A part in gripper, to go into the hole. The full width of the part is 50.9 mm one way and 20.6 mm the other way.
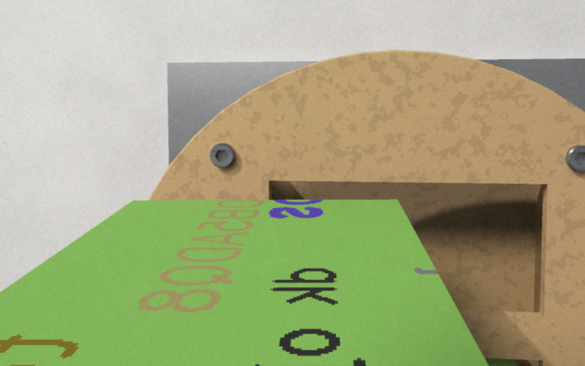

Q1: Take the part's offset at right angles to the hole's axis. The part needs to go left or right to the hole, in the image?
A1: Right

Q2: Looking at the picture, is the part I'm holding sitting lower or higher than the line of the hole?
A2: higher

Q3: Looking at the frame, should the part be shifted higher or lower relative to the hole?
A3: Lower

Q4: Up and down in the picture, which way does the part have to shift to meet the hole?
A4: Down

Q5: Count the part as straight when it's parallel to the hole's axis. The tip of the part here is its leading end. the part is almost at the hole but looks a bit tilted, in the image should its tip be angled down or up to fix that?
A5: its tip should be angled down.

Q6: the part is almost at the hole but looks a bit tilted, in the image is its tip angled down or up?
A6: its tip is angled up.

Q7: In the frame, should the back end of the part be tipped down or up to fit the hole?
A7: up

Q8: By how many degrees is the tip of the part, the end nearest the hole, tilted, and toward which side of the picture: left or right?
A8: 6° to the left
